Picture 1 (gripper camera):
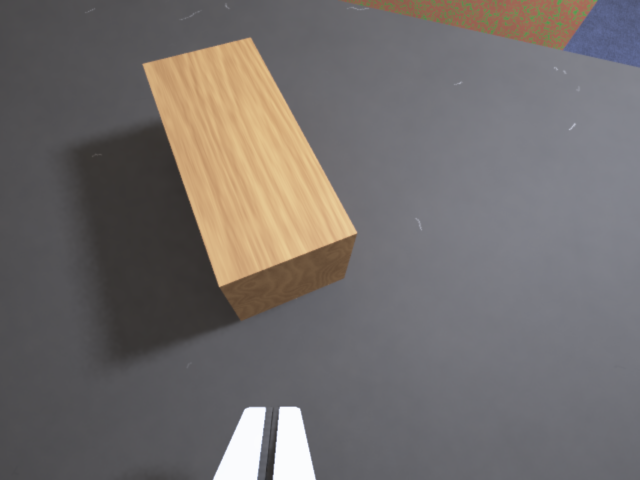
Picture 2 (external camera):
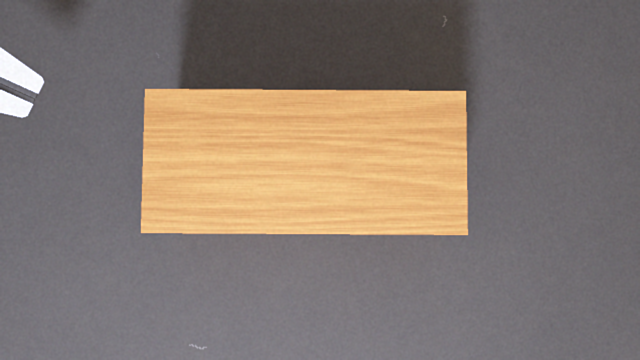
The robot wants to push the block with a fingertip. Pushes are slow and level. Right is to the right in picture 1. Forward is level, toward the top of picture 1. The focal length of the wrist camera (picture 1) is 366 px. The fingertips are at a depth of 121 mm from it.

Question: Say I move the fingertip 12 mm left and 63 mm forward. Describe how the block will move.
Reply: It slides along with almost no turn.

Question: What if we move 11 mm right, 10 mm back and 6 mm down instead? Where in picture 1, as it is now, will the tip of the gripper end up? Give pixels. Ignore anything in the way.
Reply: [305, 445]

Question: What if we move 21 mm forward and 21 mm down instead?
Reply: [279, 355]

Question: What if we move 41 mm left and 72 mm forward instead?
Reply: [184, 218]

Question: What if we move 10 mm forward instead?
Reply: [274, 380]
